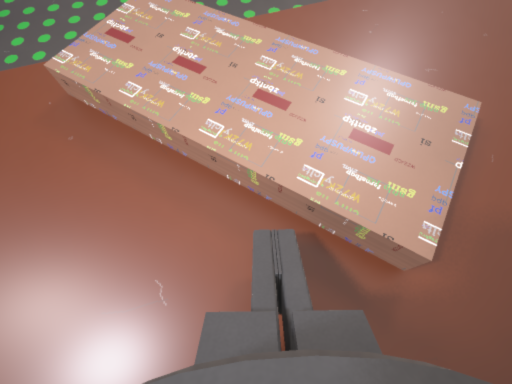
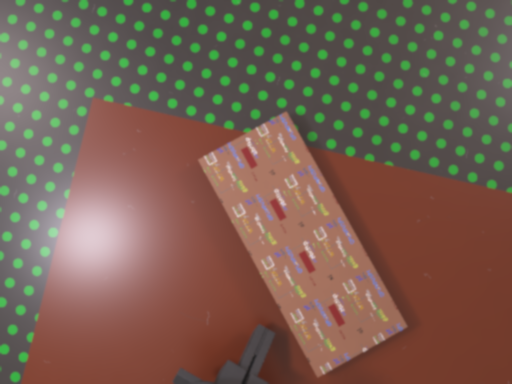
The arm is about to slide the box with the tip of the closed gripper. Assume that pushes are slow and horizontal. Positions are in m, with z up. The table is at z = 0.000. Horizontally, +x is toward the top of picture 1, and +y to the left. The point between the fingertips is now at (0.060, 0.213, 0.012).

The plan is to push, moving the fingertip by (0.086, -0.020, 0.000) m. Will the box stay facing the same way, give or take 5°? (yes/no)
no

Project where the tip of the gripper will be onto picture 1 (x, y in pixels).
(305, 94)

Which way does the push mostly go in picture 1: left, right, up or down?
up

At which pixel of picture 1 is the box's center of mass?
(248, 97)

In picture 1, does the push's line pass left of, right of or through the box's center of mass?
Right of it
